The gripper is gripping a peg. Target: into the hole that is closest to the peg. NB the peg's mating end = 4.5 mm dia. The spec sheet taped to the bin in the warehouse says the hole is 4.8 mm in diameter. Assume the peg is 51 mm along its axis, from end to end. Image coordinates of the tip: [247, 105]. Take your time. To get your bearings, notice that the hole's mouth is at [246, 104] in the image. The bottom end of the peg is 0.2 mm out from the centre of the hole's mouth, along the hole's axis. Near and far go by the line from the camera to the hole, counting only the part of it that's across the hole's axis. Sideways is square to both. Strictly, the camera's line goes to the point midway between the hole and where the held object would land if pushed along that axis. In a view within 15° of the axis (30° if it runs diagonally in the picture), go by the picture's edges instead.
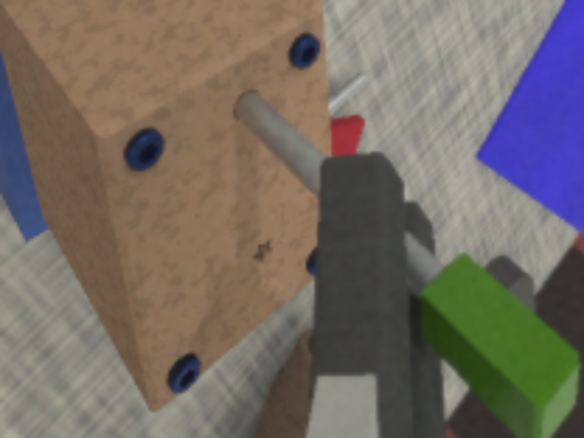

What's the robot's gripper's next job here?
It's lined up and straight, so push it straight in.
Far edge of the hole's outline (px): [254, 111]
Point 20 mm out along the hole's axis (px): [337, 192]
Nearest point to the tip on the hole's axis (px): [247, 105]
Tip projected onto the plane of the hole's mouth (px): [246, 104]
